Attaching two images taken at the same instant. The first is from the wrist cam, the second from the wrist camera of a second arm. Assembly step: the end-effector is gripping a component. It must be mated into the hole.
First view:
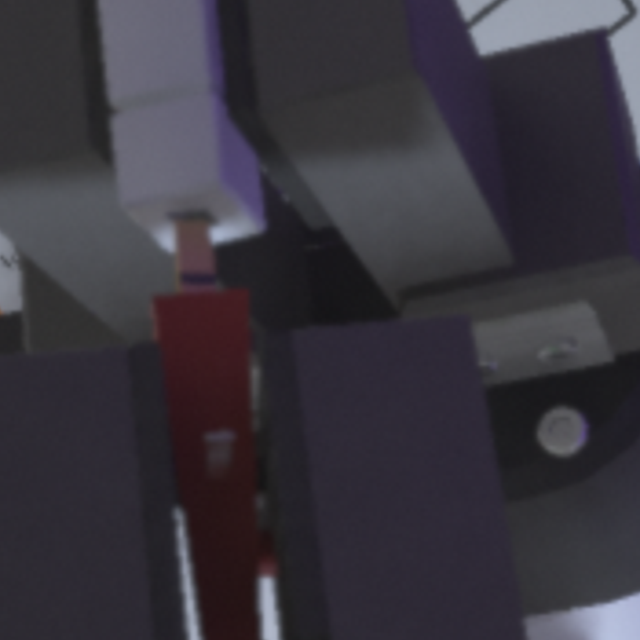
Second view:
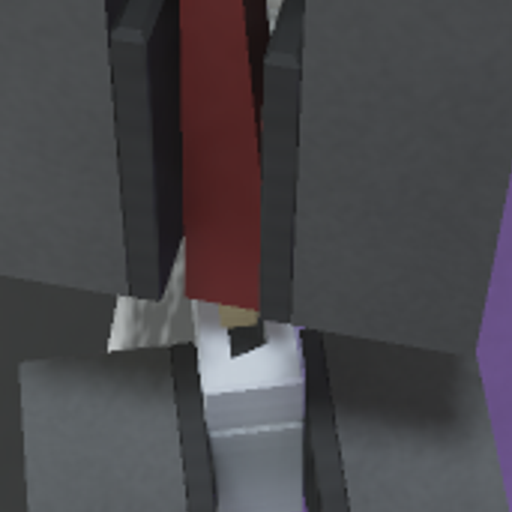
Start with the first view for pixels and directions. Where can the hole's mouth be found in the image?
[195, 221]
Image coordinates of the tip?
[191, 231]
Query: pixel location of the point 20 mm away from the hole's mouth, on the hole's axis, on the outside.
[224, 485]
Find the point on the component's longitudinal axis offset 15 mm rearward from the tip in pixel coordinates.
[210, 429]
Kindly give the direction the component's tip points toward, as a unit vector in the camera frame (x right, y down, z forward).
[-0.10, -0.96, 0.25]
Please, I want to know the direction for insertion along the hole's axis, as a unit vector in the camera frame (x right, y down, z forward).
[-0.12, -0.97, 0.22]
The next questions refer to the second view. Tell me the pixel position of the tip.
[244, 305]
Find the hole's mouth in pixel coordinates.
[246, 326]
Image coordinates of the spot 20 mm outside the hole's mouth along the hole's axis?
[238, 181]
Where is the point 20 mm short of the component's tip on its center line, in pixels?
[232, 147]
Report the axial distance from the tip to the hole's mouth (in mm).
1.2
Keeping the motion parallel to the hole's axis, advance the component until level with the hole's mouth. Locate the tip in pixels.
[244, 313]
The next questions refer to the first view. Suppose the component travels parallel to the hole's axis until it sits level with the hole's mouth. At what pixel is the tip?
[189, 216]
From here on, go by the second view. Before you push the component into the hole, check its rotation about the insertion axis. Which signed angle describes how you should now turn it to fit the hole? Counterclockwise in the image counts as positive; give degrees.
+20°
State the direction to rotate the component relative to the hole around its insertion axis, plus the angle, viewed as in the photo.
counterclockwise, 20°
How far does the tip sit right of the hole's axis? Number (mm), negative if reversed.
-0.1
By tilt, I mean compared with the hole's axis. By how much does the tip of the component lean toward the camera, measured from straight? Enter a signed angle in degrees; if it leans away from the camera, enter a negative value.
2°
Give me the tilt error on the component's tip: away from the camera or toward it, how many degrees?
Toward the camera, 2°
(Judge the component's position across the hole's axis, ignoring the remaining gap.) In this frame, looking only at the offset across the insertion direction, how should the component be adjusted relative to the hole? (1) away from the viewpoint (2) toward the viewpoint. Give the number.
2
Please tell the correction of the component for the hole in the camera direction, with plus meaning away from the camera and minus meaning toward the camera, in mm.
-1.1 mm
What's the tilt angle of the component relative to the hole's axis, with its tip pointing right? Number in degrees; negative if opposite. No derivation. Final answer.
0
